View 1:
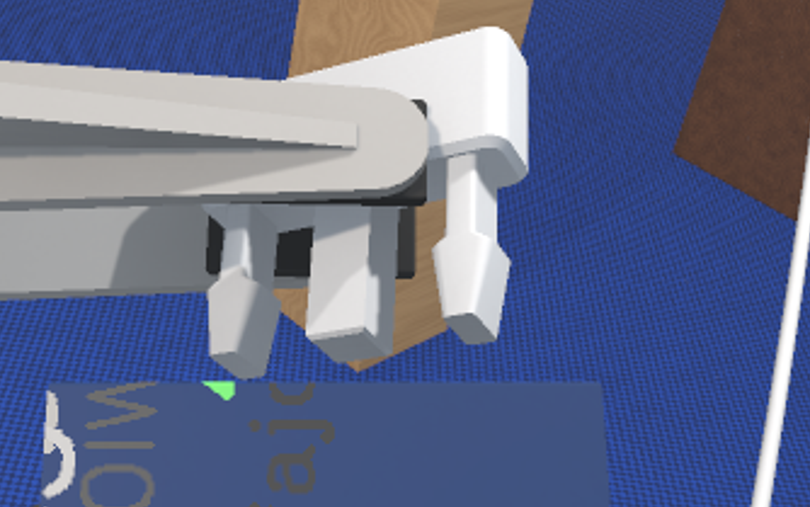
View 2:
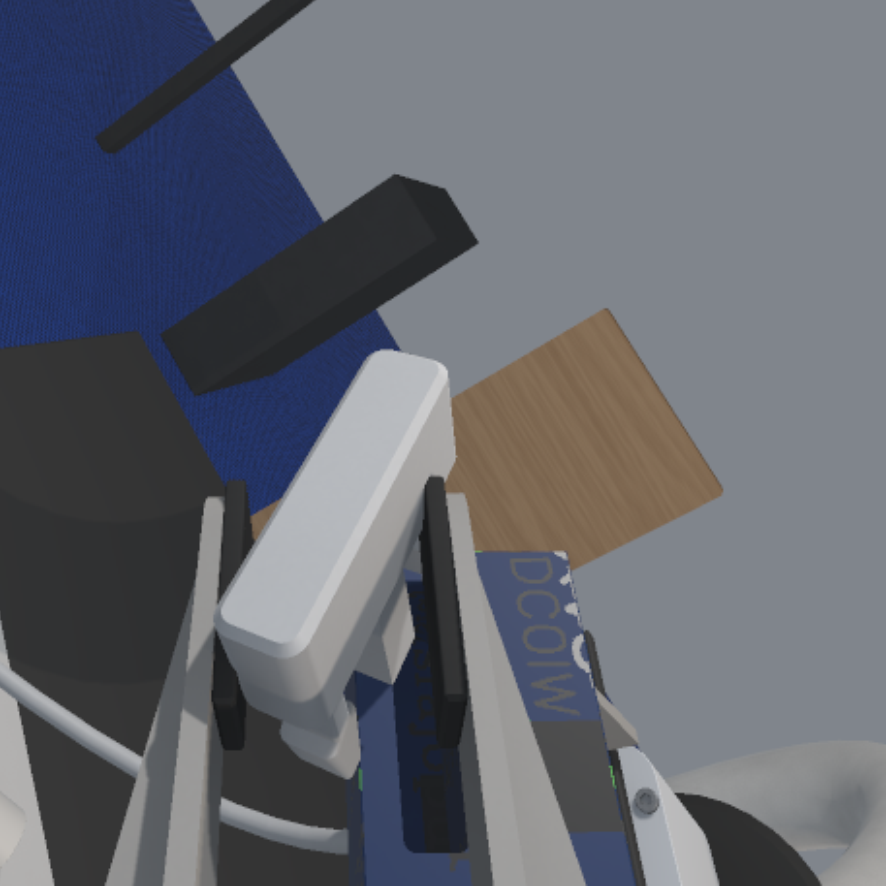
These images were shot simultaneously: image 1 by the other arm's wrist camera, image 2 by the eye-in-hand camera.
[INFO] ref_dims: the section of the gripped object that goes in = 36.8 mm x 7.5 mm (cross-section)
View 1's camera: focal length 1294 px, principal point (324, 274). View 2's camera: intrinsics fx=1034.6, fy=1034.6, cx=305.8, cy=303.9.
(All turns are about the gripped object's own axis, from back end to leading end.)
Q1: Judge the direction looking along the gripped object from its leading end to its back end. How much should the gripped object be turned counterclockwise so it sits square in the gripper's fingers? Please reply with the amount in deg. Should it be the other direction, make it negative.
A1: -27
